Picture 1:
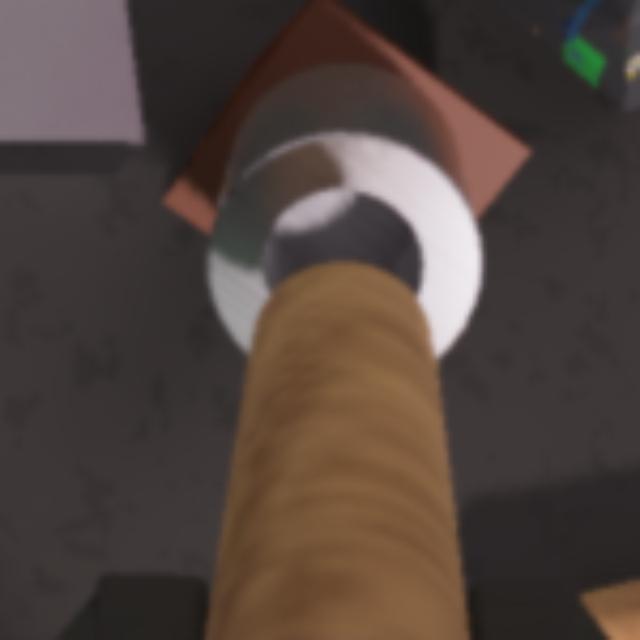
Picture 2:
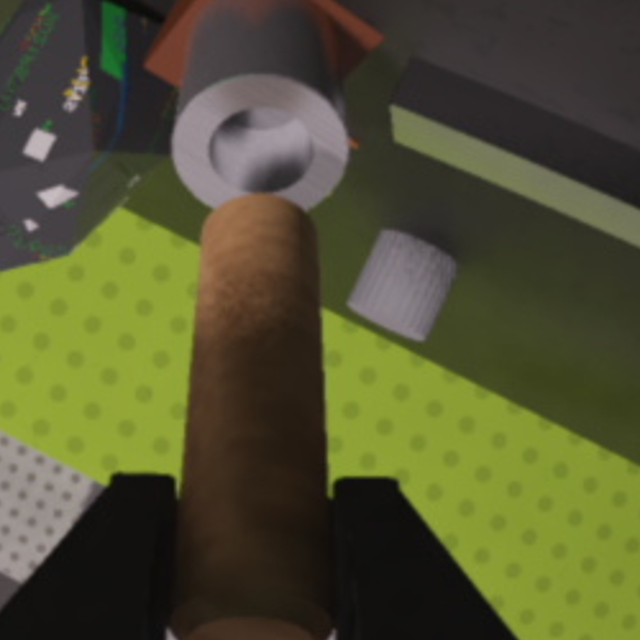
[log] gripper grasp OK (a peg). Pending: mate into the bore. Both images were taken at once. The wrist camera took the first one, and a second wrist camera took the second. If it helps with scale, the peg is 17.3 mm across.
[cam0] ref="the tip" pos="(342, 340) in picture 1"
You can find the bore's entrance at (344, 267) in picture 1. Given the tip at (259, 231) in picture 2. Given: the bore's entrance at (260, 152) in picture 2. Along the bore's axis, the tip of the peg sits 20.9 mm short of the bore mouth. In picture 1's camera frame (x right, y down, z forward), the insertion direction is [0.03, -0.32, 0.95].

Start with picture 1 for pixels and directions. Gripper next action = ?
It's lined up and straight, so slide it straight in.
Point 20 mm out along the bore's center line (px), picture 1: (342, 336)
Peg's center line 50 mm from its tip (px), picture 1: (338, 618)
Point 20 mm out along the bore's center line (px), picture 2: (259, 227)
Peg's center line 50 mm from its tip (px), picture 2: (253, 510)
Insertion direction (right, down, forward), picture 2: [0.03, -0.67, 0.74]
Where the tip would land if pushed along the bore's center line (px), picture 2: (260, 152)
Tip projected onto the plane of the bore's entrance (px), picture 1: (344, 267)
